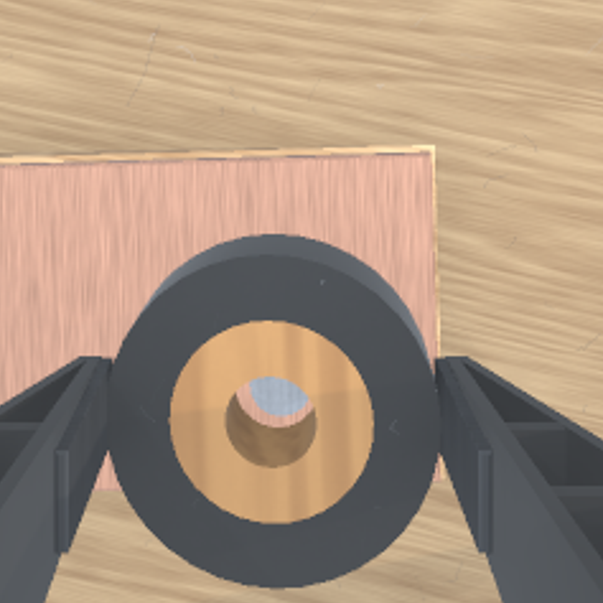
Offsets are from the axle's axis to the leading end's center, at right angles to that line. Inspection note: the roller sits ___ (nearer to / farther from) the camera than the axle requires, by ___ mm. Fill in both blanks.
Nearer to, 0.6 mm

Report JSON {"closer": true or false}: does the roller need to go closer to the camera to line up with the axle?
{"closer": false}

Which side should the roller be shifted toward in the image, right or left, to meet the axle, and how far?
Right, 0.7 mm

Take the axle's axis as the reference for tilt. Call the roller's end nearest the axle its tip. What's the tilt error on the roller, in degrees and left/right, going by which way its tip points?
4° right

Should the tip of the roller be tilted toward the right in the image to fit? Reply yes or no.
no
